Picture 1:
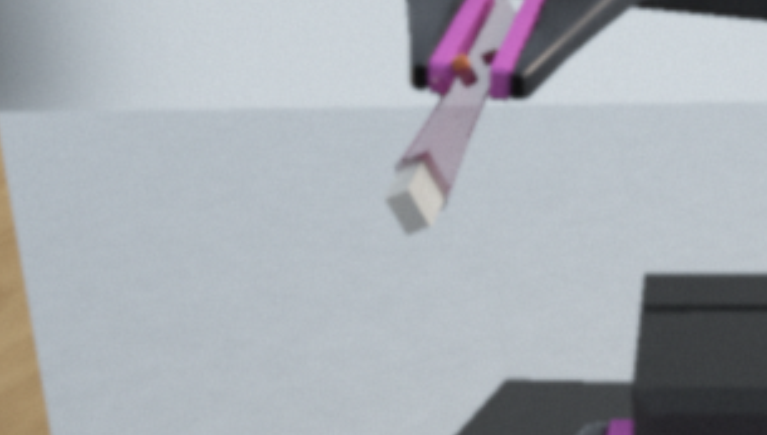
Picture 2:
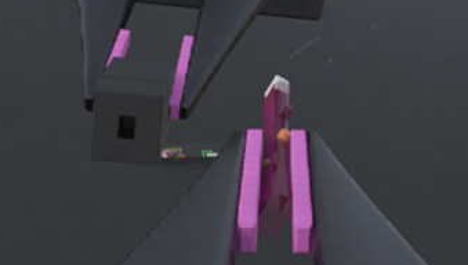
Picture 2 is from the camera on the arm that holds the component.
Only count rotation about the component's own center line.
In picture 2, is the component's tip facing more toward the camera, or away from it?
Away
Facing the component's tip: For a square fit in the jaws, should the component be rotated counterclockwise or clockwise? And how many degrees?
Clockwise, 30°
